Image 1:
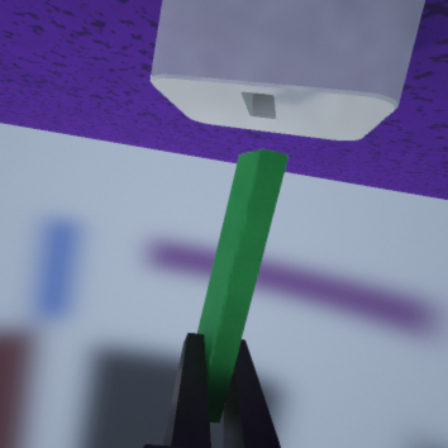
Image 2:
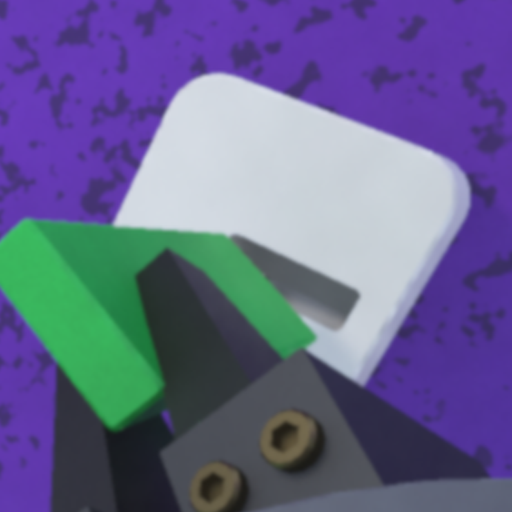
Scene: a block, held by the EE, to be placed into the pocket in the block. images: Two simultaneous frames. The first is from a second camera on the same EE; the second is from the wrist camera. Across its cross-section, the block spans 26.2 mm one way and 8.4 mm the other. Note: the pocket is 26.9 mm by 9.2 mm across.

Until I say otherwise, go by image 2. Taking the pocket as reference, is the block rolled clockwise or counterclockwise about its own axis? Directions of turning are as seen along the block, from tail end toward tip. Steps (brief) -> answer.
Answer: Across its tip, its midline runs from (208, 247) to (298, 349)
Matched to the pocket, that would run from (192, 267) to (316, 329)
So it's rolled about 22° clockwise
Answer: clockwise

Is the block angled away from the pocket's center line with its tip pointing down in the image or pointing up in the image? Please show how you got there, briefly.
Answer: Tip at (252, 297)
50 mm back along its center line: (166, 309)
If it were straight, that would be at (160, 321)
The difference has a component of 12.3 px up in the image
At about 6.77 px/mm, that's 12.3 / 6.77 = 1.8 mm
Its tail end leans asin(1.8 / 50) = 2° that way, so its tip points down in the image
Answer: down

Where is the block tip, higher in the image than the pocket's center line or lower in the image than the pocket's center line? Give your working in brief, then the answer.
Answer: Tip at (252, 297), pocket at (283, 281)
Gap along the axis ≈ 14.0 mm
Pushed straight in, it lands at (271, 292)
Its miss has a component of 12.0 px down in the image
Scale that way ≈ 5.01 px/mm
Offset = 12.0 / 5.01 = 2.4 mm
Answer: lower

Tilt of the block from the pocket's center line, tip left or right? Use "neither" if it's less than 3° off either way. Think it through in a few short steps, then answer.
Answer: Tip at (252, 297)
50 mm back along its center line: (166, 309)
If it were straight, that would be at (160, 321)
The difference has a component of 5.7 px right
At about 6.78 px/mm, that's 5.7 / 6.78 = 0.8 mm
Its tail end leans asin(0.8 / 50) = 1° that way, so its tip points left
Answer: neither
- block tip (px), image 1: (261, 154)
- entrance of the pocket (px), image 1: (260, 106)
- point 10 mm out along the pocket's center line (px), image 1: (253, 139)
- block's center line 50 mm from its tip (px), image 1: (225, 302)
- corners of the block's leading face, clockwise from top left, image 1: (240, 154), (263, 148), (287, 154), (259, 158)
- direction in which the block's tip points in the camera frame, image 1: [0.21, -0.97, -0.15]
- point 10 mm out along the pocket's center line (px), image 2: (270, 283)
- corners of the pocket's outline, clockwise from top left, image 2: (231, 230), (363, 292), (339, 334), (211, 270)
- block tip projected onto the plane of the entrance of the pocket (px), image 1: (270, 108)
